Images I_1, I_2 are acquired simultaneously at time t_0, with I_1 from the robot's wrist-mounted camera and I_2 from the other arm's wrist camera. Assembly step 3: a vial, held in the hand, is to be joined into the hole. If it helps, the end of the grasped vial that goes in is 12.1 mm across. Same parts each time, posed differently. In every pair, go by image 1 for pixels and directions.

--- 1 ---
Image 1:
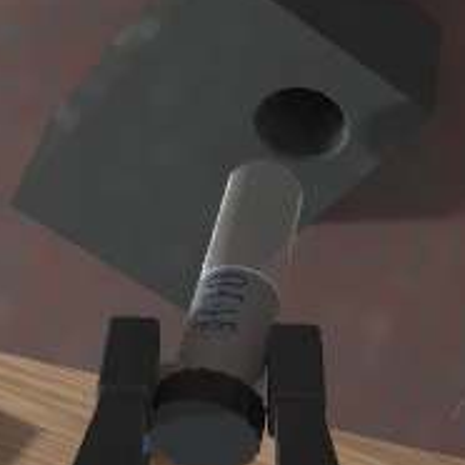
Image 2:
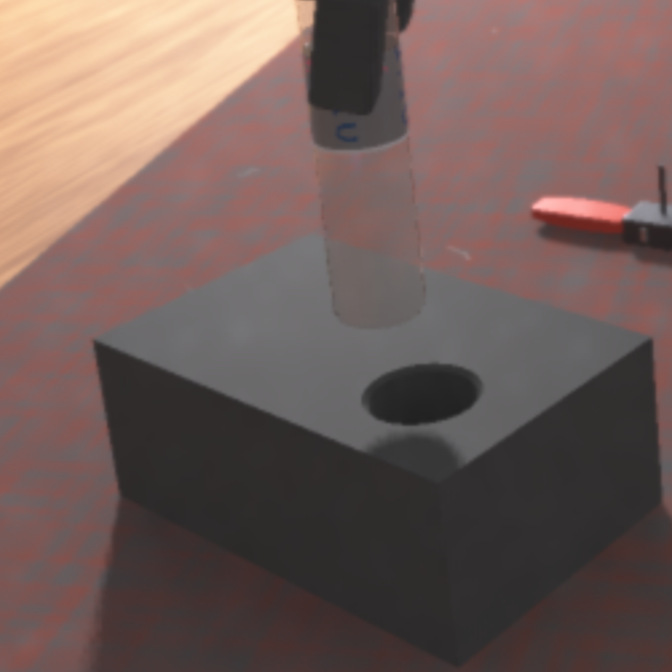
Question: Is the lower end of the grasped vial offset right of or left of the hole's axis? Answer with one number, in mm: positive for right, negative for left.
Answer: -3.3

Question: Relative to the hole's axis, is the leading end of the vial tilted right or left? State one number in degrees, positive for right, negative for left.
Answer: 0

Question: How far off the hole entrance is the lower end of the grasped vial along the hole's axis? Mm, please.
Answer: 10.0 mm

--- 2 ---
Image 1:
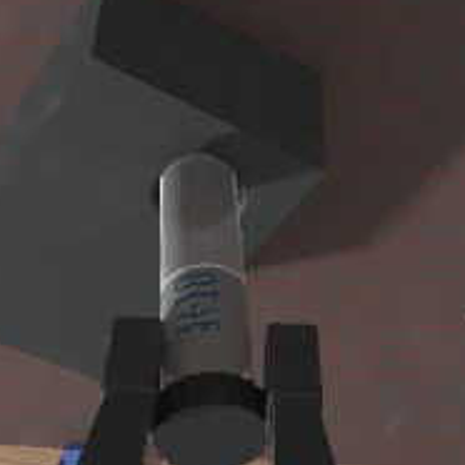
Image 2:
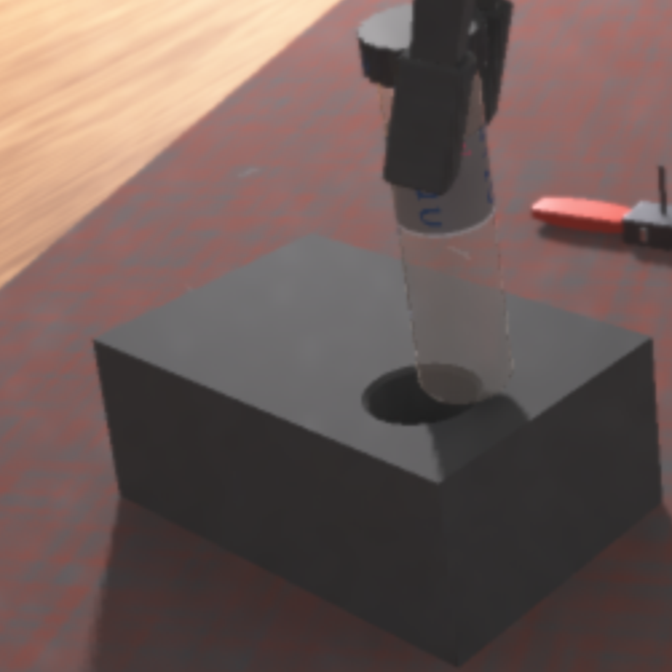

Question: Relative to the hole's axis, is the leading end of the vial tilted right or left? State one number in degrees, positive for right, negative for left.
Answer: -5

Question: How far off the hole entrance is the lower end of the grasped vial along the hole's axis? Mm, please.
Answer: 2.1 mm

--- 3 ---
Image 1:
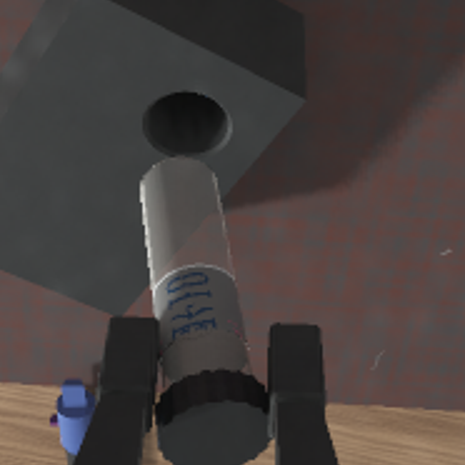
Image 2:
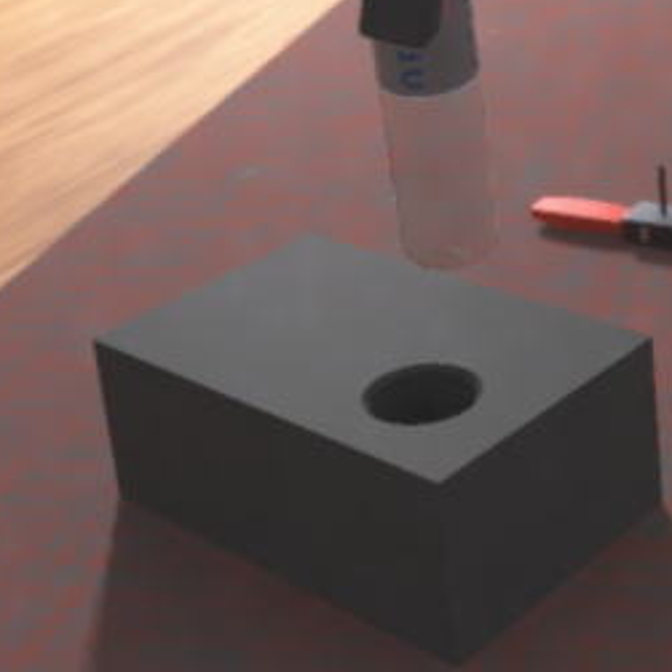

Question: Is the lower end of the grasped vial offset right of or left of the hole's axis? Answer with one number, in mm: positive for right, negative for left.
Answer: -0.7

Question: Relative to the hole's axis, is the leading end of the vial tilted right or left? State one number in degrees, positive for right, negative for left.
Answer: -9

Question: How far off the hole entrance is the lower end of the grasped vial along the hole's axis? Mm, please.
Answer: 20.6 mm
